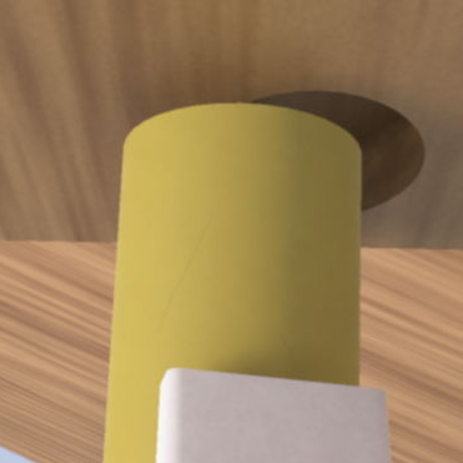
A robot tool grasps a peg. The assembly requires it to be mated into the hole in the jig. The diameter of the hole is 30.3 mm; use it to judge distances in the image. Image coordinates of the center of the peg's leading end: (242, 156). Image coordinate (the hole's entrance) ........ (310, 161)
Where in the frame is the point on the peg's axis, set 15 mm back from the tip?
(238, 271)
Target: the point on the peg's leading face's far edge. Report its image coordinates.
(245, 199)
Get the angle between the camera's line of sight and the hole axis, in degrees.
56°
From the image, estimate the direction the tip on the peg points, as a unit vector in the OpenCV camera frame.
[0.04, -0.97, 0.22]
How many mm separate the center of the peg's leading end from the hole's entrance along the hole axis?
4.4 mm
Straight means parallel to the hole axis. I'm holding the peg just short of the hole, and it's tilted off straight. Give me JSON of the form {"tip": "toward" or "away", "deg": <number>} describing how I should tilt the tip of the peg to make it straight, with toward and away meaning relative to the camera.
{"tip": "away", "deg": 11}
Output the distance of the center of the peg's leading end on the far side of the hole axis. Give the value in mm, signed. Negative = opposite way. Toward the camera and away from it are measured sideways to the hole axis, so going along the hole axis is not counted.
-7.5
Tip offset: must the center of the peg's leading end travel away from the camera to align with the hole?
Yes
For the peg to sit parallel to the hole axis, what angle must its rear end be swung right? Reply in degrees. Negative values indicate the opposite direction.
1
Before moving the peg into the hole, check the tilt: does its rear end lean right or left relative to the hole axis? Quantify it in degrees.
Left, 1°
